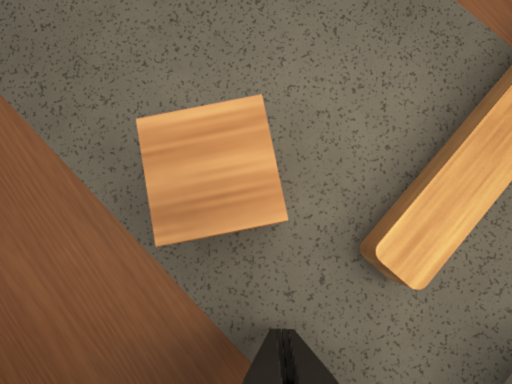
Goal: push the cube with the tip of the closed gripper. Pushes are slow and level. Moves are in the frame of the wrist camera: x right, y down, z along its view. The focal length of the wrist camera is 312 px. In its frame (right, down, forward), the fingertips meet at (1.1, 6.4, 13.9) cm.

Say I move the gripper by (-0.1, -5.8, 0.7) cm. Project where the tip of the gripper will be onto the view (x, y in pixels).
(277, 203)

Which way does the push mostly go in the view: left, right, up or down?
up

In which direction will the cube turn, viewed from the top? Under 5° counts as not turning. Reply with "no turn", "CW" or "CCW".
CCW
